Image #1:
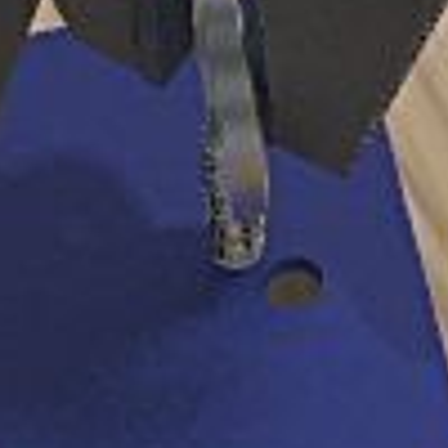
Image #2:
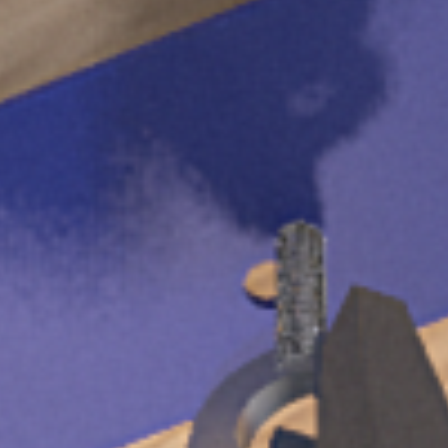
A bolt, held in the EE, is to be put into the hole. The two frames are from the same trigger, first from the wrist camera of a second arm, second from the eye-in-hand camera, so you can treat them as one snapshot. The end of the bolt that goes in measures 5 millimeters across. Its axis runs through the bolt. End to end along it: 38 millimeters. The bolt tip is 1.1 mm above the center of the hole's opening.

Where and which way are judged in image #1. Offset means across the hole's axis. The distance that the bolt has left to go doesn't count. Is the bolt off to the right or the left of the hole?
It's off to the left.

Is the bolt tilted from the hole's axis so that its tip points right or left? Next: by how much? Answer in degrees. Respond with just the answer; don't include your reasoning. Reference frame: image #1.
2.8 deg left

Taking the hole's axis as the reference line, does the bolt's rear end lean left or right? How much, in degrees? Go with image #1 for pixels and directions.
2.8 deg right

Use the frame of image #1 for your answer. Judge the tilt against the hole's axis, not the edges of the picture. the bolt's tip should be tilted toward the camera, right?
yes

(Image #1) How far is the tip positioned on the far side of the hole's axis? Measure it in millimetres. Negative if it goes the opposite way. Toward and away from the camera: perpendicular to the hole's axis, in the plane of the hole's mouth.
4

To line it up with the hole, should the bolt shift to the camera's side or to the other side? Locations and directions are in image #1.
the camera's side
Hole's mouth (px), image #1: [292, 283]
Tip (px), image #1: [237, 244]
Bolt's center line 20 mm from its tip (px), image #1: [230, 136]
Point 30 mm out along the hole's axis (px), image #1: [261, 74]
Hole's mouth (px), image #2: [270, 285]
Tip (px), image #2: [300, 241]
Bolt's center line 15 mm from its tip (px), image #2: [301, 336]
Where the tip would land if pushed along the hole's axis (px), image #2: [299, 236]
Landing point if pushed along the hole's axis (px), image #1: [238, 251]

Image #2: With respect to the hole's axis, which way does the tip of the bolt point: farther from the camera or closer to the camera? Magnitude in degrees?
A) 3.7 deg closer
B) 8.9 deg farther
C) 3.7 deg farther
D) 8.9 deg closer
A

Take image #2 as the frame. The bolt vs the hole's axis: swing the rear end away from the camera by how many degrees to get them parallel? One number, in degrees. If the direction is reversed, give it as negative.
-3.7
